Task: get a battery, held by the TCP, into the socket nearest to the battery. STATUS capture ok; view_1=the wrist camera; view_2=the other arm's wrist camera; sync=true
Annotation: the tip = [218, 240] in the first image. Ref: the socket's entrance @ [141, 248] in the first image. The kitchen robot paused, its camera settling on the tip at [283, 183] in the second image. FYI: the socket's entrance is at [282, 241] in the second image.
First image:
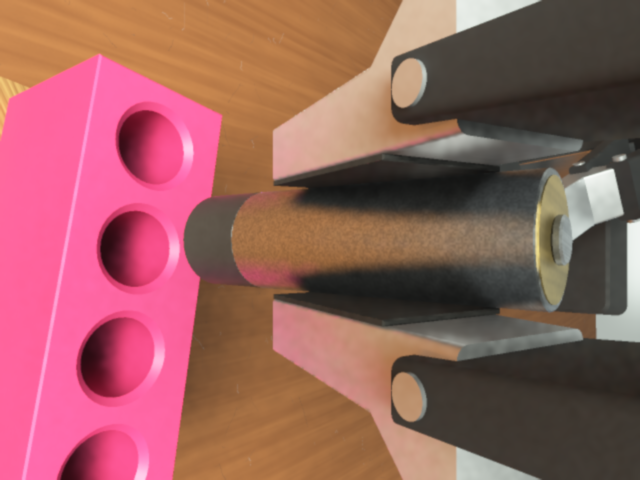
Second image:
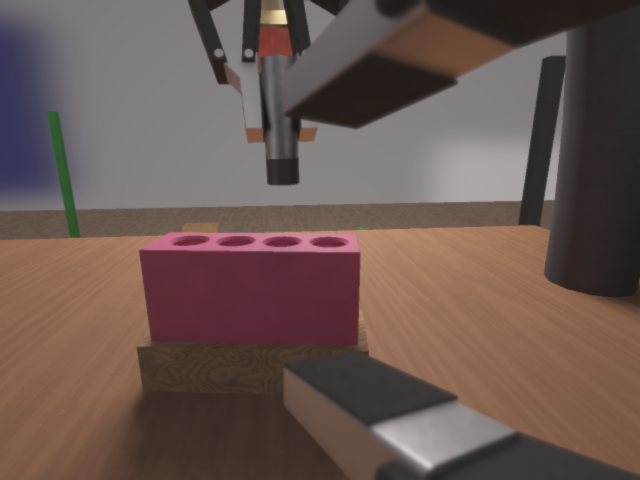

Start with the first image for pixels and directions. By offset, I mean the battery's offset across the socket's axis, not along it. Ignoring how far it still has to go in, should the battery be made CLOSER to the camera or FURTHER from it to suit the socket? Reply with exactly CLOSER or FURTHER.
FURTHER

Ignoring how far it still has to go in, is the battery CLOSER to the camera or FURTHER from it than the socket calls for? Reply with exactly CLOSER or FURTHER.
CLOSER

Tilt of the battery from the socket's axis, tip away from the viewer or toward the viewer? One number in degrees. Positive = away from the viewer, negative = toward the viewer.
0

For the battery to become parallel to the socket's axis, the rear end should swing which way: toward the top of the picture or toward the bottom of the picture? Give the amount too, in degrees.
1° up
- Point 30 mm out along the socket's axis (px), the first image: [218, 247]
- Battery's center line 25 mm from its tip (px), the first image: [311, 240]
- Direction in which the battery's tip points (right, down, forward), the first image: [-0.79, 0.00, 0.62]
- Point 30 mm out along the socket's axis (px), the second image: [280, 189]
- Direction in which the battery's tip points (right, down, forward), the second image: [0.02, 0.96, 0.26]
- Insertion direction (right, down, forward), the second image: [0.00, 0.96, 0.27]
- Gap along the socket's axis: 33.0 mm
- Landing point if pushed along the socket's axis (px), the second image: [284, 240]
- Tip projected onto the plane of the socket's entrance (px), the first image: [131, 242]

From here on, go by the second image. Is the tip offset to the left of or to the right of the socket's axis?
Right
